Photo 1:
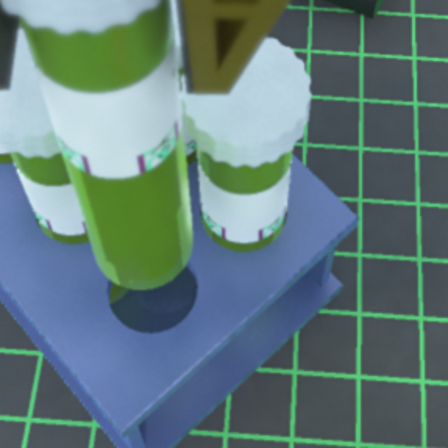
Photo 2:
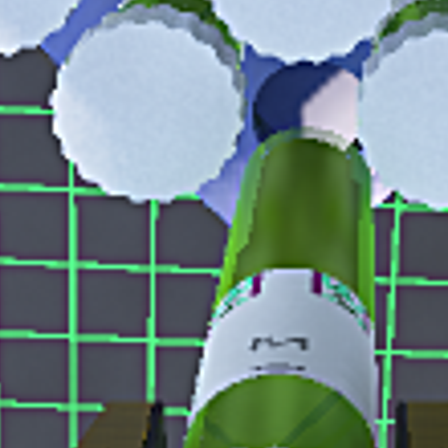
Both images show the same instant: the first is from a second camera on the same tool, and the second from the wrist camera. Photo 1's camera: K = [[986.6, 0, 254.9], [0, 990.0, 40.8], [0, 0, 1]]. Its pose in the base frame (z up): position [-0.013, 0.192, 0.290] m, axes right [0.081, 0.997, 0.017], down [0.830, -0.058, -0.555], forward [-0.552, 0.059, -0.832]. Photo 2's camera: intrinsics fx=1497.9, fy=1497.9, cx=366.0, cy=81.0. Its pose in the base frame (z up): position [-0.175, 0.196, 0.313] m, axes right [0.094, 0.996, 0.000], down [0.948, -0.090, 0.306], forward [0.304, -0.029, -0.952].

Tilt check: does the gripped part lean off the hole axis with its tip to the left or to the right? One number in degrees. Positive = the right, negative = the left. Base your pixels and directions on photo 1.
0

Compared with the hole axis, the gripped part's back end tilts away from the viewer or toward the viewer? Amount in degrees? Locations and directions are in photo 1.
0 degrees

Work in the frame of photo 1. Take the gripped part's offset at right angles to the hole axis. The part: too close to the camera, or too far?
Too close

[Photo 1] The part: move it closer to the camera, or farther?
Farther
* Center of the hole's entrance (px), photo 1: (152,288)
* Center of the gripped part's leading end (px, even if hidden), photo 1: (143,243)
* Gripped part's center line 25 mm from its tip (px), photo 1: (133,190)
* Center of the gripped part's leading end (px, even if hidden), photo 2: (307,186)
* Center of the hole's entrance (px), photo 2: (312,117)
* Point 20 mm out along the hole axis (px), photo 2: (307,159)
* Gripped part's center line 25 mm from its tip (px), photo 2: (300,255)
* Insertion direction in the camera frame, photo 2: [0.00, -0.31, 0.95]
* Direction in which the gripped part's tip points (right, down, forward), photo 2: [0.00, -0.31, 0.95]
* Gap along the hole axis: 28.9 mm
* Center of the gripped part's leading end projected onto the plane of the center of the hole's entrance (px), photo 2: (313,123)
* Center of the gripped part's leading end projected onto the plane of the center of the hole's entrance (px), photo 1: (153,292)
